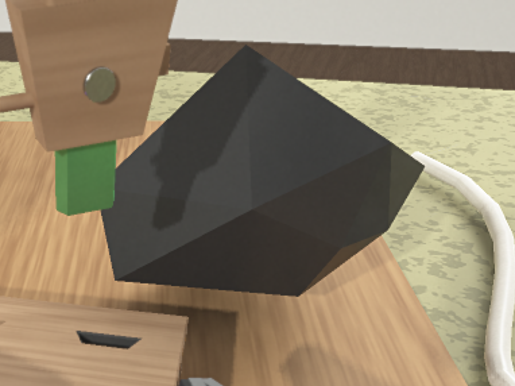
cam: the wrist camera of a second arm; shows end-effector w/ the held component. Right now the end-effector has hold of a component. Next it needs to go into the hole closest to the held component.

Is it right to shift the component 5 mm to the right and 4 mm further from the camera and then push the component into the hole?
Not yet. Swing the component's back end 4° further from the camera, pivoting on its tip. Turn it 32° clockwise, as seen from its back end. Then make that move, and guide it straight in.
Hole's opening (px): [106, 340]
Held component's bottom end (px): [87, 208]
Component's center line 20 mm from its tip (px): [89, 100]
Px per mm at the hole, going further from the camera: 2.5

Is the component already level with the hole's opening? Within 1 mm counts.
No
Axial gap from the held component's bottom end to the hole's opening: 33 mm
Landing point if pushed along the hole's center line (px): [84, 349]
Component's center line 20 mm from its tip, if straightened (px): [90, 98]
